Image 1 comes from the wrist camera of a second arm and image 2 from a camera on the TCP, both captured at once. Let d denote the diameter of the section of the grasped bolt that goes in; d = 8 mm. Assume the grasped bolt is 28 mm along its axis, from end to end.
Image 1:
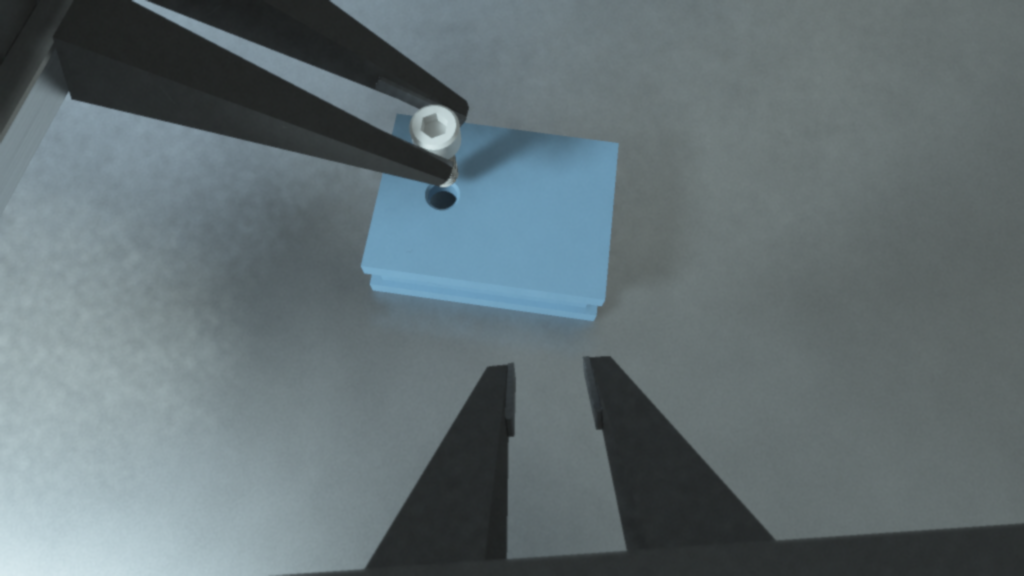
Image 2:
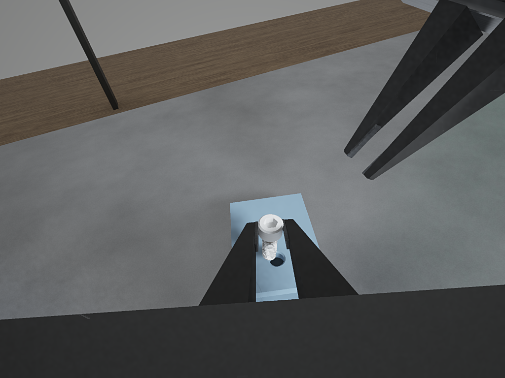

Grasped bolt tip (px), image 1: (444, 174)
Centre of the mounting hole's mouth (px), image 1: (442, 194)
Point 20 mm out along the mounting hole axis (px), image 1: (437, 158)
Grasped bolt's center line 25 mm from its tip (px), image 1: (435, 131)
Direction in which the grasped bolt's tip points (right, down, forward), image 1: [0.00, 0.27, 0.96]
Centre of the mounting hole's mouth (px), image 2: (276, 258)
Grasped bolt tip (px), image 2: (269, 254)
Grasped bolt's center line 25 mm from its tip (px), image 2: (270, 226)
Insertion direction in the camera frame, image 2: [0.11, 0.73, 0.67]
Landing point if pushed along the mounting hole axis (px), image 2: (269, 259)
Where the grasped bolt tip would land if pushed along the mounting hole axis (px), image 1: (445, 183)
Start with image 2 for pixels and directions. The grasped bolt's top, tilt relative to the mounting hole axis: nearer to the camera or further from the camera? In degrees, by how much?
Nearer, 1°
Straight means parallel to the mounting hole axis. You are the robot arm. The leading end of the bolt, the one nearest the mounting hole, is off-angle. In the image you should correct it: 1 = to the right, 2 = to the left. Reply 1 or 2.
1
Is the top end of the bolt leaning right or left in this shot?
Right.
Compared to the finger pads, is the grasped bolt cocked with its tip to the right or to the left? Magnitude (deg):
Left, 5°
